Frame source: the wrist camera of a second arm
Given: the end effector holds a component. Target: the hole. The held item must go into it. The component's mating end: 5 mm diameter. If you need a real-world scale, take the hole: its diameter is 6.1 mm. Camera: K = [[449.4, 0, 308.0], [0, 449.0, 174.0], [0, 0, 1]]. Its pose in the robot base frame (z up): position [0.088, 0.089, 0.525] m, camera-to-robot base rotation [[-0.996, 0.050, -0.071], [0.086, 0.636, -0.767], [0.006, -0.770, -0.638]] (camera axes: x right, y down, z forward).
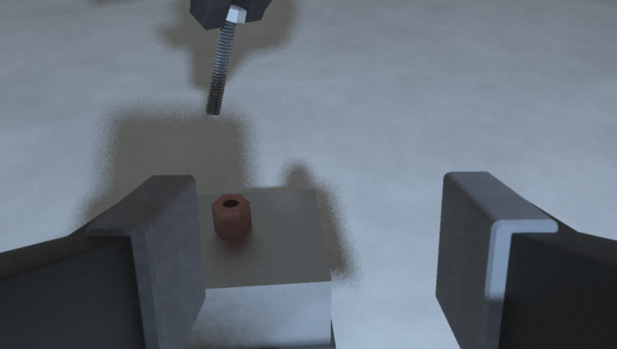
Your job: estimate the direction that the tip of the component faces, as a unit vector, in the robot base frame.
[0.27, 0.24, -0.93]
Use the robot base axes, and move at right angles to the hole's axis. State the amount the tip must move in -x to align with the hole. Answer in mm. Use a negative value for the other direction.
+1.9
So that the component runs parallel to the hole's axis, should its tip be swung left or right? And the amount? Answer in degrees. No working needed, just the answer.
16° right
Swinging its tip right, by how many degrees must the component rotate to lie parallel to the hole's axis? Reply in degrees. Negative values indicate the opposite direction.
+16
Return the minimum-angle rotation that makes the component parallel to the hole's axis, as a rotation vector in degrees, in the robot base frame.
[-3, 15, 3]
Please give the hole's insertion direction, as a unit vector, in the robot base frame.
[0.00, 0.20, -0.98]
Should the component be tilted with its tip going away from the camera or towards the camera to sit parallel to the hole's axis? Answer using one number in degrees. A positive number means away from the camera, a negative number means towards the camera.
+1
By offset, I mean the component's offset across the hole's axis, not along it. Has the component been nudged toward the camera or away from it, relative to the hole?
Toward it
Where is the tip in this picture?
[212, 113]
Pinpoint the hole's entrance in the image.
[230, 202]
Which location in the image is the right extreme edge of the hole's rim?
[238, 201]
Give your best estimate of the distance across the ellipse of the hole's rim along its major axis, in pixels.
16
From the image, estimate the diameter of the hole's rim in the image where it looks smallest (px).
8
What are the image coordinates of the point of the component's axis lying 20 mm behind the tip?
[223, 54]
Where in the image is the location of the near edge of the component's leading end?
[212, 116]
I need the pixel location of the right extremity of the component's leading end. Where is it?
[219, 115]
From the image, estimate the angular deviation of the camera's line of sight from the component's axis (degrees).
71
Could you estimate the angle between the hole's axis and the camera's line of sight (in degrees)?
59
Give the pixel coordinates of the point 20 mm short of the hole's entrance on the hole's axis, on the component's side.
[225, 156]
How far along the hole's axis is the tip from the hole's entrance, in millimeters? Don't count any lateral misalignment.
39.6 mm
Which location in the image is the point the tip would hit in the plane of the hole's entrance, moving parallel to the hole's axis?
[224, 213]
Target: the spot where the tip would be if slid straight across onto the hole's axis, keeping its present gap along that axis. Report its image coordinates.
[220, 105]
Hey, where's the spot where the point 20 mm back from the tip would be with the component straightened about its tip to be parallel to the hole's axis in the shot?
[205, 53]
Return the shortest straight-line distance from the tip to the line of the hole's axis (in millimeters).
8.0
